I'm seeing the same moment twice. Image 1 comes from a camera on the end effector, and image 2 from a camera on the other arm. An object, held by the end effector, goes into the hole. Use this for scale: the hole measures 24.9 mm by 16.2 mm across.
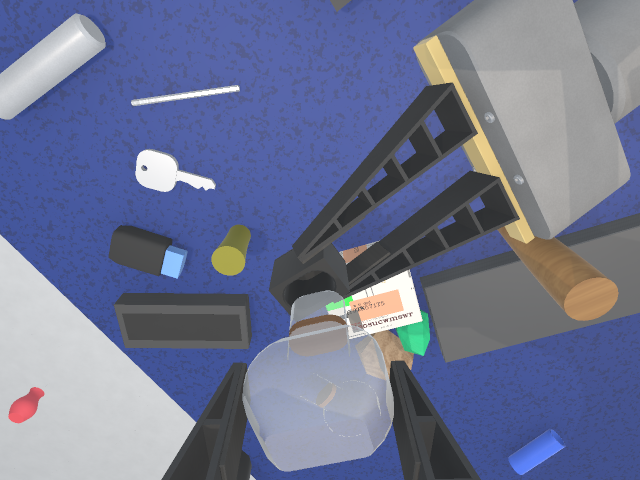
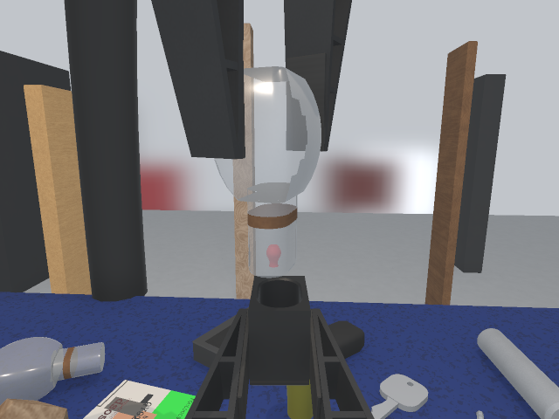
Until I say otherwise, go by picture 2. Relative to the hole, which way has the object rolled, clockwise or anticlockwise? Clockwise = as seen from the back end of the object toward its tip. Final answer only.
clockwise

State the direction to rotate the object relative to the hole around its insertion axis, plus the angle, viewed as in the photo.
counterclockwise, 19.0°

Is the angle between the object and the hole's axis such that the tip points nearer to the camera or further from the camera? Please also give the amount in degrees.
0.0 degrees

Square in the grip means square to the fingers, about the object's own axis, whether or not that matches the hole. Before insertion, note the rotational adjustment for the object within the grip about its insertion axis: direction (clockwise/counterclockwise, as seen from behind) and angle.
Clockwise, 14.6°

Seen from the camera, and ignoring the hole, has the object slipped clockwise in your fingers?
No

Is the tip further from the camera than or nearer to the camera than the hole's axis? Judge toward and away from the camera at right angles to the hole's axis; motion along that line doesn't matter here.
nearer

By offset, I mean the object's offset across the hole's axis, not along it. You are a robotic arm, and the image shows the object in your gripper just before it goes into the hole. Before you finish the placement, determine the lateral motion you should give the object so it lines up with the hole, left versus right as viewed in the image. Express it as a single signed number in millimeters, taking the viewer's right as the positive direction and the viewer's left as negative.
+2 mm

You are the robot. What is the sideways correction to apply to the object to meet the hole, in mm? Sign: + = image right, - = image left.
+2 mm

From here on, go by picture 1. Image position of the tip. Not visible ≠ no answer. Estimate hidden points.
[318, 306]

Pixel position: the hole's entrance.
[309, 291]

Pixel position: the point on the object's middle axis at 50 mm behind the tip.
[319, 397]

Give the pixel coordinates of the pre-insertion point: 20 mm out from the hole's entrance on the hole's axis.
[308, 317]

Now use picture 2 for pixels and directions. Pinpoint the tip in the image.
[273, 266]

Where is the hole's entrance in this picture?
[279, 291]

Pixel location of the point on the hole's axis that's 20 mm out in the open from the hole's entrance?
[279, 242]

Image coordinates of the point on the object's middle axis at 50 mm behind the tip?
[272, 129]

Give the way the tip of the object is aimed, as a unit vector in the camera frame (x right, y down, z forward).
[0.00, 0.98, 0.21]

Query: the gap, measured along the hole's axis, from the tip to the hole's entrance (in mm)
12 mm

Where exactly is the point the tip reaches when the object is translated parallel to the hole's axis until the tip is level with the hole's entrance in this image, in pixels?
[273, 295]

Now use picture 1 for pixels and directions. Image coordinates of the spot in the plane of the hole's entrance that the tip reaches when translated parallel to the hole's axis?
[318, 291]
